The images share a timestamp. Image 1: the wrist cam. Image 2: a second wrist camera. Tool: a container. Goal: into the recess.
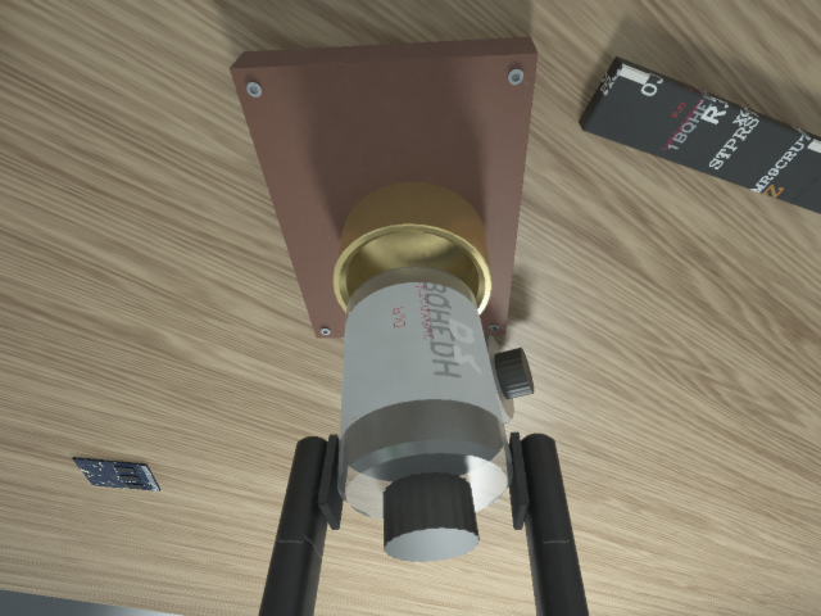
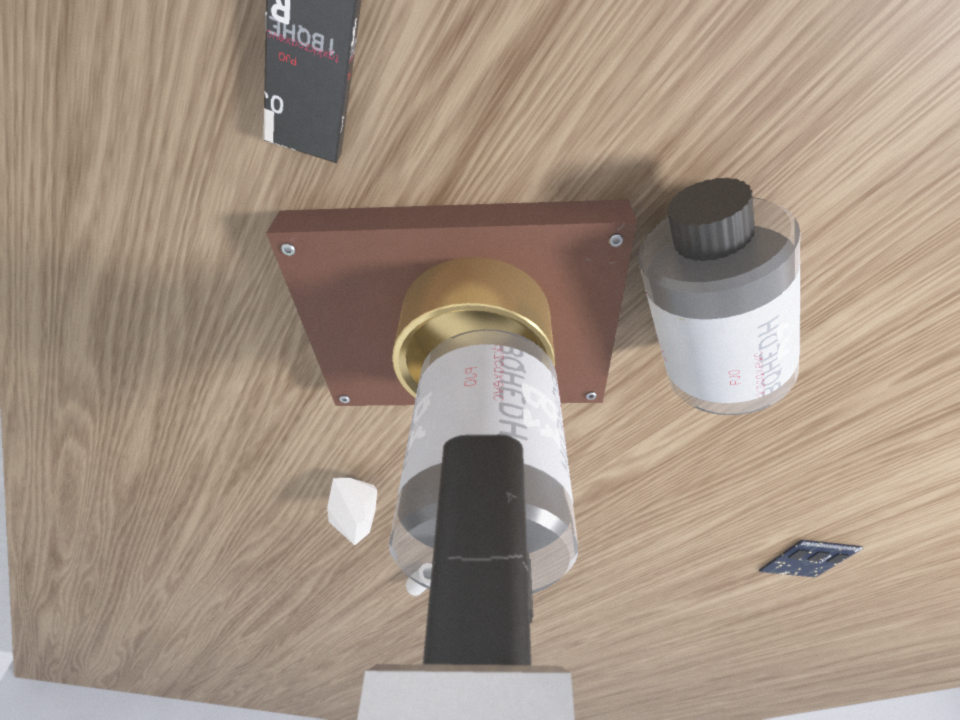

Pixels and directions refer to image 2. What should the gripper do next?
Tilt the container's rear end 6° away from the viewer, pivoting on its leading end. Shift the container 5 mm to the left. Then guide it straight in.
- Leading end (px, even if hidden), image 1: [411, 312]
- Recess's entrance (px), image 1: [412, 290]
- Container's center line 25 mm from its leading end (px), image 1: [416, 373]
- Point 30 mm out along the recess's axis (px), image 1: [408, 363]
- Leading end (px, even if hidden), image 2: [488, 380]
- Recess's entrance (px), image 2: [473, 367]
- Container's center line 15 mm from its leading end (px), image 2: [487, 414]
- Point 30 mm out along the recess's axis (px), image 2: [469, 445]
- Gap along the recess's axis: 5 mm
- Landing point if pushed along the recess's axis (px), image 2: [488, 367]
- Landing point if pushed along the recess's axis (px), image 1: [412, 300]
